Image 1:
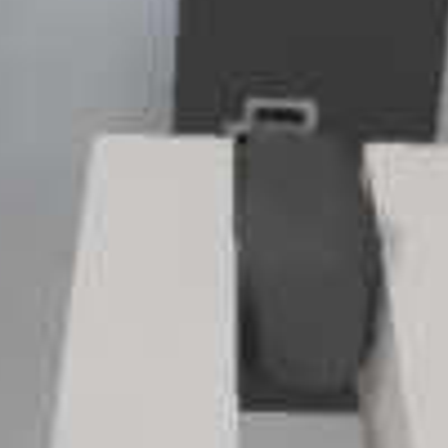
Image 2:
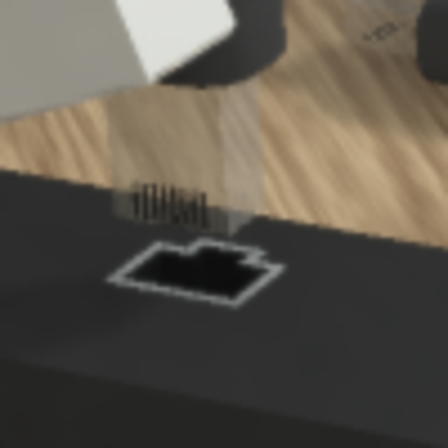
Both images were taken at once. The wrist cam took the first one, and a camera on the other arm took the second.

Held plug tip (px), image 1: [281, 167]
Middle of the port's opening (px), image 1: [277, 153]
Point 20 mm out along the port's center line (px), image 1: [293, 207]
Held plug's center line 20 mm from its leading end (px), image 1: [293, 228]
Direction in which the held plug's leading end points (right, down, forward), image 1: [-0.14, -0.31, 0.94]
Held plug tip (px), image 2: [190, 214]
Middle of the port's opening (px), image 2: [196, 274]
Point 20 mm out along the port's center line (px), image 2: [177, 70]
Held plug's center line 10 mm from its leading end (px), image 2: [182, 110]
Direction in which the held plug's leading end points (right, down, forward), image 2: [-0.01, 0.91, 0.41]
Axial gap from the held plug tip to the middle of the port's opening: 6 mm
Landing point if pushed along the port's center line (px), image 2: [196, 274]
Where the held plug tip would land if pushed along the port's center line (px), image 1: [277, 152]
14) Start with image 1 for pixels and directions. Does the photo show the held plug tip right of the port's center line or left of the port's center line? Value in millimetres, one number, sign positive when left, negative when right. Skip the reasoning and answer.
0
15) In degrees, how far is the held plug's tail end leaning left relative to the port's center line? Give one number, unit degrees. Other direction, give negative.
2
